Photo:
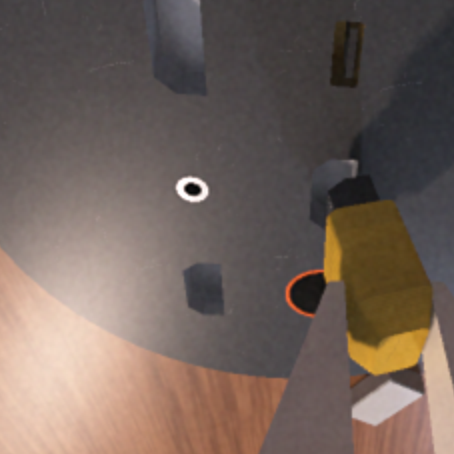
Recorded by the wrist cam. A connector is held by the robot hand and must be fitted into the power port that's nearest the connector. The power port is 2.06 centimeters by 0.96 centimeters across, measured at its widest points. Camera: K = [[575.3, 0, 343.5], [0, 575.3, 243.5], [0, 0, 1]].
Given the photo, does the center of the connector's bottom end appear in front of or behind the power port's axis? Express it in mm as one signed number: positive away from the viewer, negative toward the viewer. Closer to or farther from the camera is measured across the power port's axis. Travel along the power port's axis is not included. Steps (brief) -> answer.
Leading end at (345, 207), power port at (332, 196)
Gap along the axis ≈ 3.8 mm
Pushed straight in, it lands at (345, 196)
Its miss has a component of 0.6 px away from the viewer
Scale that way ≈ 3.43 px/mm
Offset = 0.6 / 3.43 = 0.2 mm
Answer: 0.2

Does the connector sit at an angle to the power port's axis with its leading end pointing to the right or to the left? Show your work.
Leading end at (345, 207)
30 mm back along its center line: (389, 324)
If it were straight, that would be at (351, 314)
The difference has a component of 38.8 px to the right
At about 5.34 px/mm, that's 38.8 / 5.34 = 7.3 mm
Its rear end leans asin(7.3 / 30) = 14° that way, so its leading end points to the left
Answer: left

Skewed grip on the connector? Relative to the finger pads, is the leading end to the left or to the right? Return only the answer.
left

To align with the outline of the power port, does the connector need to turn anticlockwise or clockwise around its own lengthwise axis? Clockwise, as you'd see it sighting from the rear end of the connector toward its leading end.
clockwise

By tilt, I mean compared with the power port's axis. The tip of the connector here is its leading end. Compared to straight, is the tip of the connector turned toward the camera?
Yes

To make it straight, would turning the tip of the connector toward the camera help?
No

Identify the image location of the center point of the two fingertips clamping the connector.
(382, 298)

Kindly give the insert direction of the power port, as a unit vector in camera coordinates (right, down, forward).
[-0.03, -0.70, 0.71]

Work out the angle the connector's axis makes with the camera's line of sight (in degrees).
52°

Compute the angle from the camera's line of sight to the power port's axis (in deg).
40°

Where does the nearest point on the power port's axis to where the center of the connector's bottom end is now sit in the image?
(332, 207)

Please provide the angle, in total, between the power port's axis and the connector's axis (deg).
17°
